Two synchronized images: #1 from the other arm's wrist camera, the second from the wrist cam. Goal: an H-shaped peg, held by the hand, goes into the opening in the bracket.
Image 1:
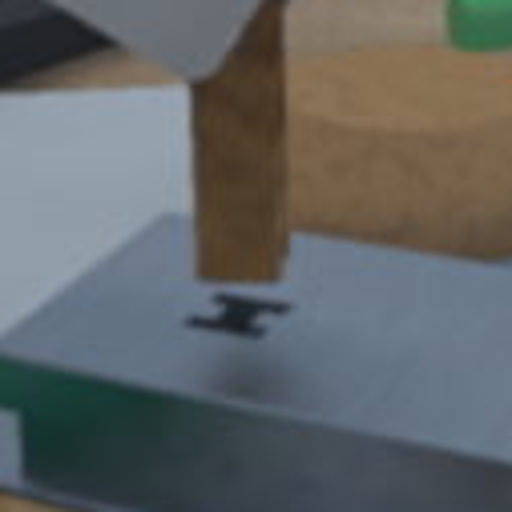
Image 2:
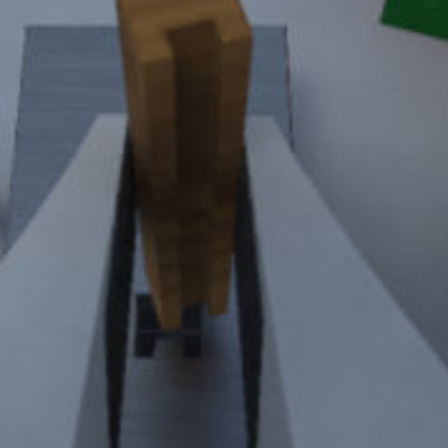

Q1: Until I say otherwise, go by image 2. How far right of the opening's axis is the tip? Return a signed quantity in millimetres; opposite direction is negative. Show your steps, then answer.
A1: Tip at [185, 293], opening at [168, 324]
Gap along the axis ≈ 7.2 mm
Pushed straight in, it lands at [185, 311]
Its miss has a component of 16.9 px right
Scale that way ≈ 6.75 px/mm
Offset = 16.9 / 6.75 = 2.5 mm
Answer: 2.5
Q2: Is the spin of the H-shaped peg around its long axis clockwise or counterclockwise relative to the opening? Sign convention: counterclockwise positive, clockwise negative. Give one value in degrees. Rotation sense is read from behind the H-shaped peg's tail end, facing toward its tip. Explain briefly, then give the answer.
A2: Across its tip, its midline runs from [156, 301] to [214, 284]
Matched to the opening, that would run from [155, 292] to [215, 293]
So it's rolled about 17° counterclockwise
Answer: 17
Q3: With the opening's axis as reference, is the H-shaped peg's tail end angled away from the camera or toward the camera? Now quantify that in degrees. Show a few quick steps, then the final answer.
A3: Tip at [185, 293]
50 mm back along its center line: [183, 111]
If it were straight, that would be at [185, 101]
The difference has a component of 9.3 px toward the camera
At about 8.52 px/mm, that's 9.3 / 8.52 = 1.1 mm
Its tail end leans asin(1.1 / 50) = 1° that way, so its tip points away from the camera
Answer: 1° toward
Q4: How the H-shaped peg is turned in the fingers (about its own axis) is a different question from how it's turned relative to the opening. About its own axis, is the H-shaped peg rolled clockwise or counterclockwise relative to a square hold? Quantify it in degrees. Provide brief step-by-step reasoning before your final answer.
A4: Across its tip, its midline runs from [156, 301] to [214, 284]
Square in the fingers, that would run from [155, 292] to [215, 293]
So it's rolled about 17° counterclockwise
Answer: 17° counterclockwise
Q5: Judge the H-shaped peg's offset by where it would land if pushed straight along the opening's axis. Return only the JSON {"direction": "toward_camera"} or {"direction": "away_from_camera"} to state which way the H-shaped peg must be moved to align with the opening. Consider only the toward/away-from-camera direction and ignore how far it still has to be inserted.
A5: {"direction": "toward_camera"}
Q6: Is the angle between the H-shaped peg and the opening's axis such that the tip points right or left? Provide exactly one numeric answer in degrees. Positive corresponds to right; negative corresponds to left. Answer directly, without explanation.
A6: 0
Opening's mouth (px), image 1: [237, 314]
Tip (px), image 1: [244, 268]
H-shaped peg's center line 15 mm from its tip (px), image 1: [240, 145]
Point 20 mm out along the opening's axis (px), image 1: [235, 154]
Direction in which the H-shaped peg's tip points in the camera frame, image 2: [0.01, 0.46, 0.89]
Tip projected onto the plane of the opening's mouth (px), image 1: [245, 325]
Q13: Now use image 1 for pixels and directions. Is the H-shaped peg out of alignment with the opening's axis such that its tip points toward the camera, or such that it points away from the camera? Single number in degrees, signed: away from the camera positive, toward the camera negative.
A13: -1
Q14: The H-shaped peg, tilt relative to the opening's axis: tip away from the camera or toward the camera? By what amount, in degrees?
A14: 1° toward
